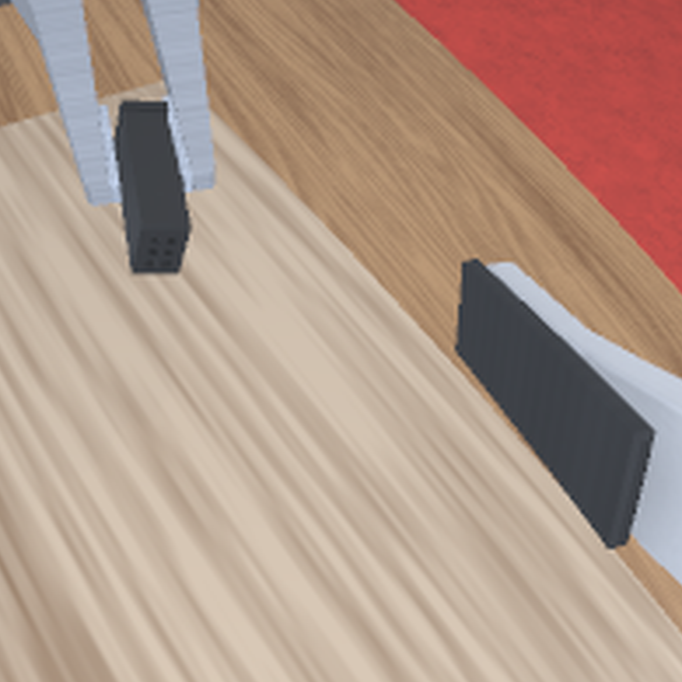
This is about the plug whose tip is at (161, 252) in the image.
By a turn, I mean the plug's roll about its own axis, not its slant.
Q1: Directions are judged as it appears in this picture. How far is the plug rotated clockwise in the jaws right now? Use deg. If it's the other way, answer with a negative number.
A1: 13.9
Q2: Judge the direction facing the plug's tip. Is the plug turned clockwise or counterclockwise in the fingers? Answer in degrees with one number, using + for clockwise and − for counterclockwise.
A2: 13.9
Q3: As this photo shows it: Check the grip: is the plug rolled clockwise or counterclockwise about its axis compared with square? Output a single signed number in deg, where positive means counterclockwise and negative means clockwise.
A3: -13.9
